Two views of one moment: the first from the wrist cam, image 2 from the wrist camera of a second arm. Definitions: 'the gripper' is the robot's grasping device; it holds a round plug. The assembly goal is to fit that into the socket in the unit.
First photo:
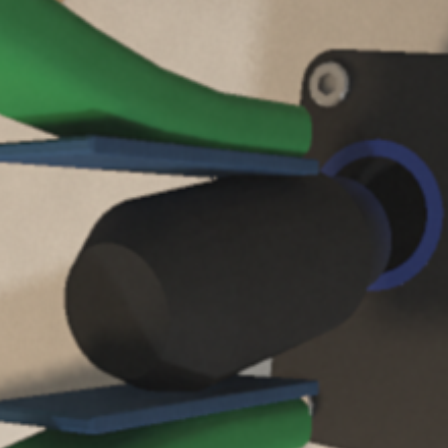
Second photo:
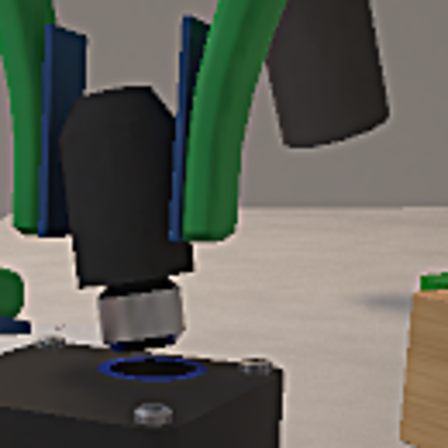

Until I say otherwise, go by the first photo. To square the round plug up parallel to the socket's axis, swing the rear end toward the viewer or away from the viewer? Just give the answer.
Toward

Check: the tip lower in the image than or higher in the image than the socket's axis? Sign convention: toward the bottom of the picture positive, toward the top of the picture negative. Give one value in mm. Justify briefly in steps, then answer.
Tip at [346, 232], socket at [372, 215]
Gap along the axis ≈ 3.5 mm
Pushed straight in, it lands at [357, 232]
Its miss has a component of 18.3 px toward the bottom of the picture
Scale that way ≈ 6.81 px/mm
Offset = 18.3 / 6.81 = 2.7 mm
Final answer: 2.7

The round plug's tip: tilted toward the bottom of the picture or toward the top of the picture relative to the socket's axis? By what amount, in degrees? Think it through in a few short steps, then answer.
Tip at [346, 232]
50 mm back along its center line: [121, 309]
If it were straight, that would be at [138, 227]
The difference has a component of 83.7 px toward the bottom of the picture
At about 9.03 px/mm, that's 83.7 / 9.03 = 9.3 mm
Its rear end leans asin(9.3 / 50) = 11° that way, so its tip points toward the top of the picture
Final answer: Up, 11 deg

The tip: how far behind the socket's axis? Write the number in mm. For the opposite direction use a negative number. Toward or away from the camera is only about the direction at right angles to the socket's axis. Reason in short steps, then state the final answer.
The first photo: tip at [346, 232], socket at [372, 215]
The second photo: tip at [145, 348], socket at [152, 368]
Let g be the gap along the axis, d the offset away from the first photo's camera, and s the offset downward in the first photo
s ≈ 2.7 mm
In the first photo it looks 3.5 mm out along the axis: 0.44 g + 0.9 d - 0.02 s = 3.5
In the second photo it looks 4.1 mm out along the axis: 0.98 g + 0.2 d + 0.08 s = 4.1
Solving: g = 3.5 mm, d = 2.2 mm
Final answer: 2.2
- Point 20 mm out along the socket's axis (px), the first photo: [305, 211]
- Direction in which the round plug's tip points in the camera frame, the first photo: [0.57, -0.18, 0.80]
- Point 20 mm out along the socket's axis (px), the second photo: [155, 269]
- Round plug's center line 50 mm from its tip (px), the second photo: [113, 99]
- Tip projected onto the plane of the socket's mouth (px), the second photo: [144, 364]
